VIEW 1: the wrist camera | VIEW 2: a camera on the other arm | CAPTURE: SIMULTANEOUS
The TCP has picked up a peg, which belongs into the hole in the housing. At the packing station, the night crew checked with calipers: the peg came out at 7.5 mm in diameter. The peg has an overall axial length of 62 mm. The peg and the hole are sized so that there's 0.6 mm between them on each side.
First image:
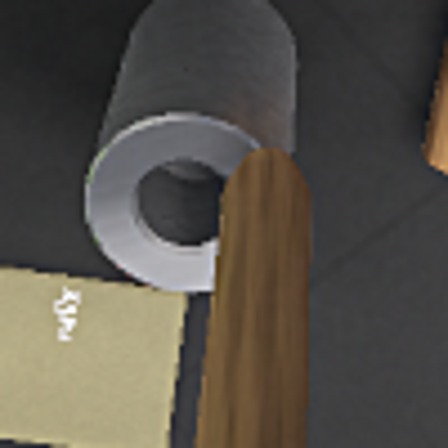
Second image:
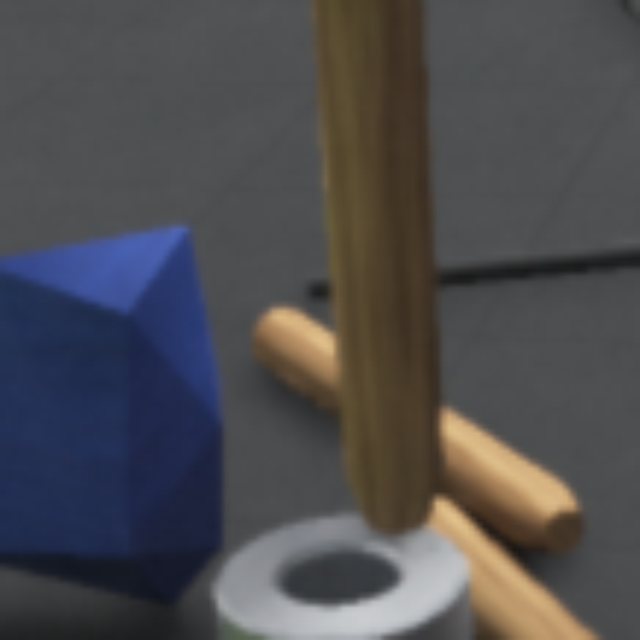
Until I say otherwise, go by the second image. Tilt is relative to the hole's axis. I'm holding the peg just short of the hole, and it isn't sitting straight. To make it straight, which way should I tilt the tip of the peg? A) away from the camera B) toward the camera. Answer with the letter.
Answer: B

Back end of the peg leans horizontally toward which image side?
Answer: Right

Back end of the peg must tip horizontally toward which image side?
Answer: Left

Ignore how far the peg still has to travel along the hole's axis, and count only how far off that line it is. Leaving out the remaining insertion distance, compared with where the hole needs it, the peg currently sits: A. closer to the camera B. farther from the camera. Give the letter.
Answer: B

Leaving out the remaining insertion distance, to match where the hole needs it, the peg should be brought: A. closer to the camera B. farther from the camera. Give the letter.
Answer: A

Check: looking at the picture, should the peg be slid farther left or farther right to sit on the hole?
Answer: Farther left
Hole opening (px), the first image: (186, 208)
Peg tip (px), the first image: (268, 171)
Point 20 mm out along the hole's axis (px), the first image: (163, 335)
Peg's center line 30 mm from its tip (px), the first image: (254, 389)
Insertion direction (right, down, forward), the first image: [0.01, -0.46, 0.89]
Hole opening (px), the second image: (340, 572)
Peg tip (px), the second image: (397, 517)
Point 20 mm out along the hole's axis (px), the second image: (314, 320)
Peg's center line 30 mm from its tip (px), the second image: (376, 145)
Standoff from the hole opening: 0.0003 m
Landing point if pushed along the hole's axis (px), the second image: (397, 521)
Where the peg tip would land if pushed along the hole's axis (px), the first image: (268, 170)
